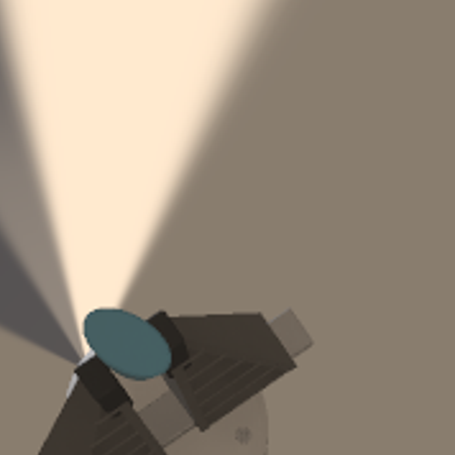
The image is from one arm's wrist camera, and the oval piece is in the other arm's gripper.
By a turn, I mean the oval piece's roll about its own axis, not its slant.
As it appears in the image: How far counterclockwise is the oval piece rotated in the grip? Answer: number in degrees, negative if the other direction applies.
29

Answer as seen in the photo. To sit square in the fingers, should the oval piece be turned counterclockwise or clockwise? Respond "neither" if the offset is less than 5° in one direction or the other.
Clockwise

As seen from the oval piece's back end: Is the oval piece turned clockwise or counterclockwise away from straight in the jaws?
Clockwise
